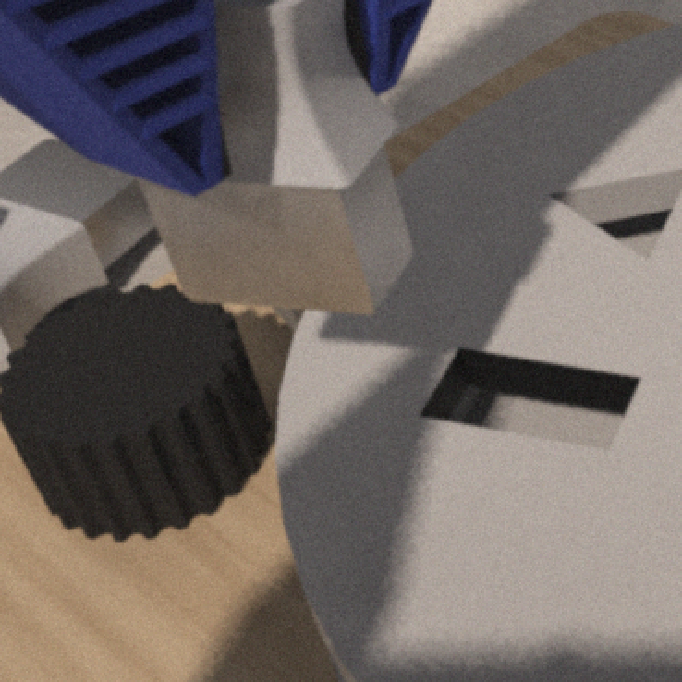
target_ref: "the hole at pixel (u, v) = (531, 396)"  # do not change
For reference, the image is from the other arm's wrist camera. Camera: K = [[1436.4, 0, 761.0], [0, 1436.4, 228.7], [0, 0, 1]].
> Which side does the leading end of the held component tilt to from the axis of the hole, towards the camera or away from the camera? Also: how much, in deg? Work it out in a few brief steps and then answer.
If it were straight, the held component would be seen about 51° from end-on
It's seen about 57° from end-on
Its back end leans 57 - 51 = 6° away from the camera, so its leading end points towards the camera
Answer: 6° towards
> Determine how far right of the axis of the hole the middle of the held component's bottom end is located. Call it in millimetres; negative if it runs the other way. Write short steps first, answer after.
Leading end at (302, 280), hole at (531, 396)
Gap along the axis ≈ 27.6 mm
Pushed straight in, it lands at (351, 437)
Its miss has a component of 184.7 px left
Scale that way ≈ 7.73 px/mm
Offset = 184.7 / 7.73 = 23.9 mm
Answer: -23.9
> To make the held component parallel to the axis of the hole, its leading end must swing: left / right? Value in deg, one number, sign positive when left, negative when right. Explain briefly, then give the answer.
Leading end at (302, 280)
30 mm back along its center line: (227, 58)
If it were straight, that would be at (236, 69)
The difference has a component of 7.8 px left
At about 9.84 px/mm, that's 7.8 / 9.84 = 0.8 mm
Its back end leans asin(0.8 / 30) = 2° that way, so its leading end points right
Answer: 2
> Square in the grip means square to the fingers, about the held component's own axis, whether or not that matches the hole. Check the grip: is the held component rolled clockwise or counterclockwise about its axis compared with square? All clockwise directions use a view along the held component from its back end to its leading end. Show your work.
Across its leading end, its midline runs from (215, 274) to (391, 287)
Square in the fingers, that would run from (234, 257) to (374, 305)
So it's rolled about 18° counterclockwise
Answer: counterclockwise
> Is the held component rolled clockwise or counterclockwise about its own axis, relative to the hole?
counterclockwise
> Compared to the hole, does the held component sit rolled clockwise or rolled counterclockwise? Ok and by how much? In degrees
2° counterclockwise
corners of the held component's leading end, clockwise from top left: (237, 249), (410, 260), (372, 314), (192, 301)
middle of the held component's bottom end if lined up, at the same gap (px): (501, 240)
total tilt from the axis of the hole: 6°
